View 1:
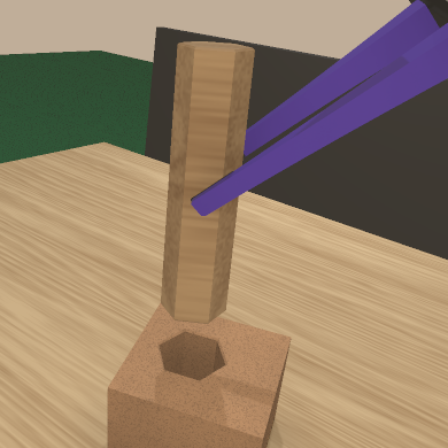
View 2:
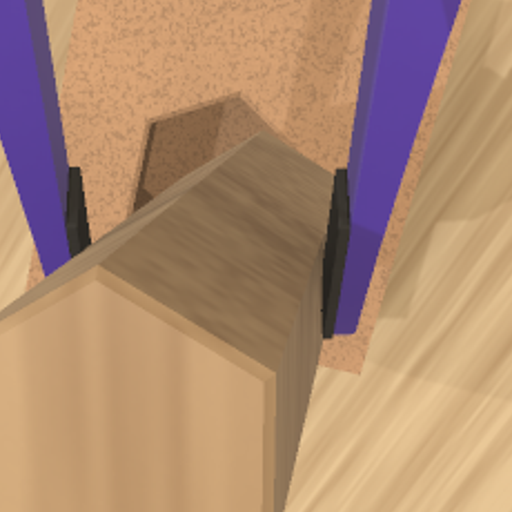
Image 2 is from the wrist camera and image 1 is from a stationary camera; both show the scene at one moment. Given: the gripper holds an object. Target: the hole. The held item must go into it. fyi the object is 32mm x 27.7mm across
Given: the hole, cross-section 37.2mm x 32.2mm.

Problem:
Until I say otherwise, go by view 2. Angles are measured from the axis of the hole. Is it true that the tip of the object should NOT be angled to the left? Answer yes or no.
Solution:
no
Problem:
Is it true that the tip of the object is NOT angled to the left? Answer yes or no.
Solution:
yes
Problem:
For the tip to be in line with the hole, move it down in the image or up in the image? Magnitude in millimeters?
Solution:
2 mm up
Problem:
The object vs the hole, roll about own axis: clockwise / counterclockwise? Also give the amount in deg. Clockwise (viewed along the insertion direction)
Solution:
14° counterclockwise
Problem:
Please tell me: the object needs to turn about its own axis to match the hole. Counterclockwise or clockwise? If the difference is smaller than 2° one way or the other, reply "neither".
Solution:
clockwise
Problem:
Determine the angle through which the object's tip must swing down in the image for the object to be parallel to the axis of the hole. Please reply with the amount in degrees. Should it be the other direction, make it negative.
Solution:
1
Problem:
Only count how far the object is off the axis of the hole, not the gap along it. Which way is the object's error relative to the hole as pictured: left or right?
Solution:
Right
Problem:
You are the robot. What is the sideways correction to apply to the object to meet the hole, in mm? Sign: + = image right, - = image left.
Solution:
-8 mm
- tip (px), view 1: [193, 308]
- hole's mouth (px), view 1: [191, 353]
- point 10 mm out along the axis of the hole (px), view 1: [193, 339]
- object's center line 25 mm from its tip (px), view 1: [197, 262]
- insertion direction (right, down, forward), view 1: [-0.06, 0.87, 0.49]
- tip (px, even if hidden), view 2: [262, 224]
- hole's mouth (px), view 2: [217, 190]
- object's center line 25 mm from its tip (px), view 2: [246, 249]
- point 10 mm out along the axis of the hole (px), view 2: [218, 196]
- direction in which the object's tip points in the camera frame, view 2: [0.12, -0.40, 0.91]
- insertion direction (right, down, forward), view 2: [-0.03, -0.39, 0.92]
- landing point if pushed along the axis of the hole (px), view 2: [255, 198]
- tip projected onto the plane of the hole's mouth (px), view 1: [187, 363]
